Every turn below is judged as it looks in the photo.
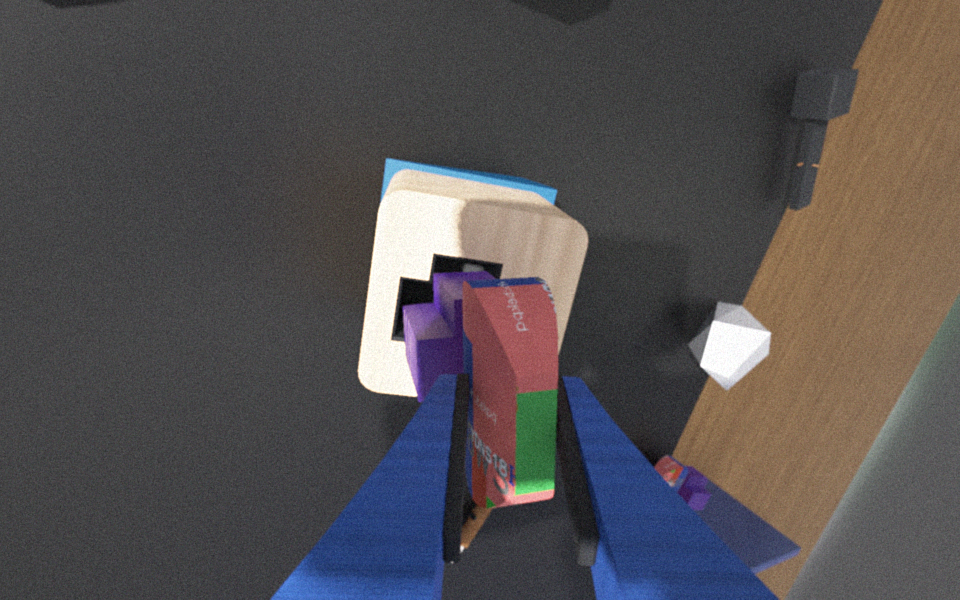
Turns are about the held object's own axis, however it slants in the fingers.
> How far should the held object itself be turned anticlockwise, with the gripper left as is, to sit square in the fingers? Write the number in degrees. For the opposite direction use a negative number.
-1
